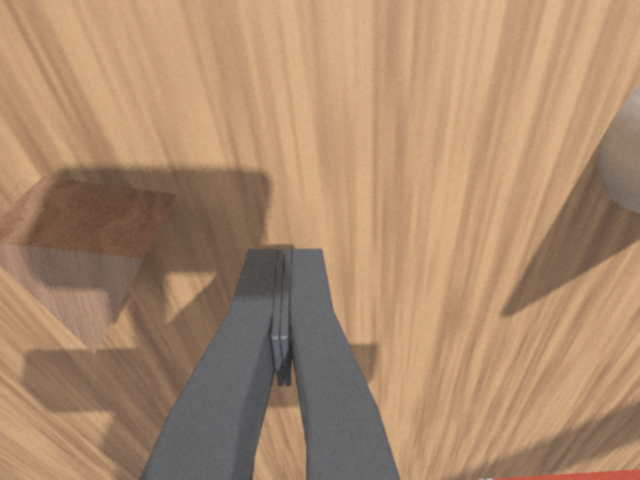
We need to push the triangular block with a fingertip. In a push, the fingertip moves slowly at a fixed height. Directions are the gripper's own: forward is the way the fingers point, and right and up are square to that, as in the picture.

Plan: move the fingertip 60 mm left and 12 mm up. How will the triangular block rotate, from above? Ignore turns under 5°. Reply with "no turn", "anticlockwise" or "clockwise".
anticlockwise

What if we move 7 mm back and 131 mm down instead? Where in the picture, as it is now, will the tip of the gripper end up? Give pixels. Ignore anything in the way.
(298, 458)

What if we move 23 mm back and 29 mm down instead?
(288, 394)
